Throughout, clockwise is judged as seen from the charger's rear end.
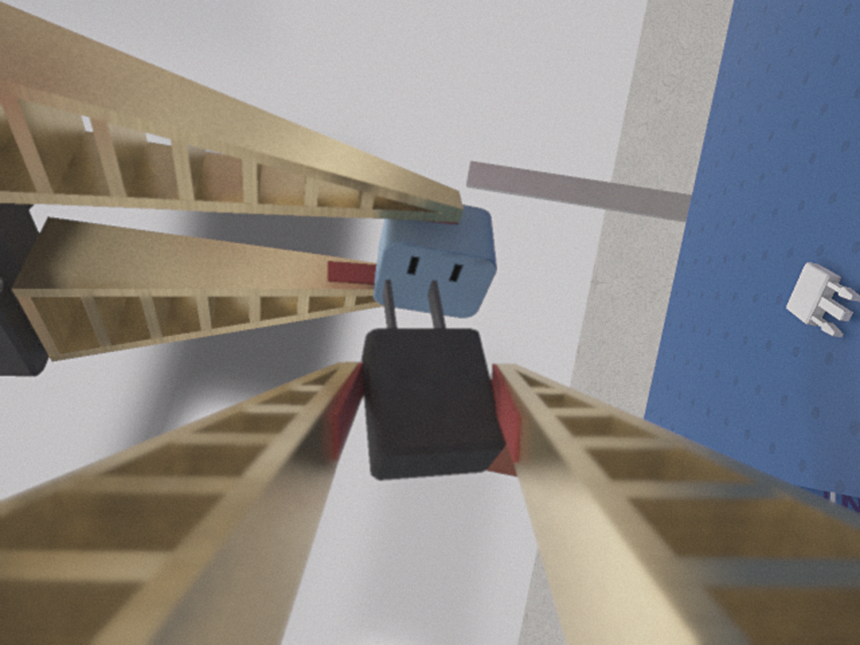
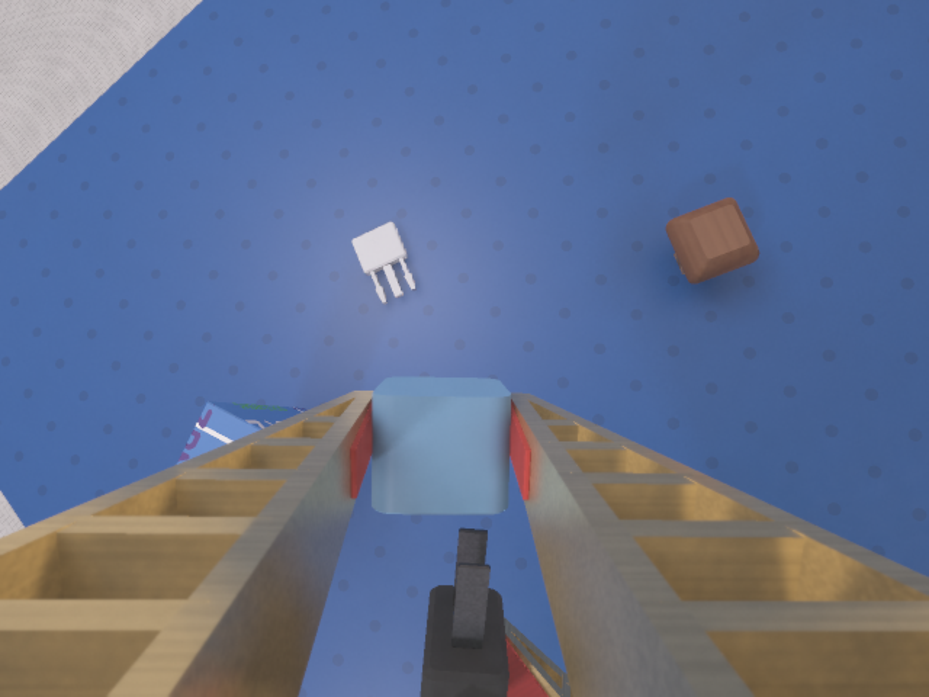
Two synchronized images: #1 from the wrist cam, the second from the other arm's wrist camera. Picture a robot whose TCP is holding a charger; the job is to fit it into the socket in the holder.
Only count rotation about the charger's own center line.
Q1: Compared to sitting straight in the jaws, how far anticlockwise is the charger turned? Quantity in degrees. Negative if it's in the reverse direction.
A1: -11
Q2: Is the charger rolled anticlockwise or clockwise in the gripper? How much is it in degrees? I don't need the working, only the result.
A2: clockwise, 11 degrees
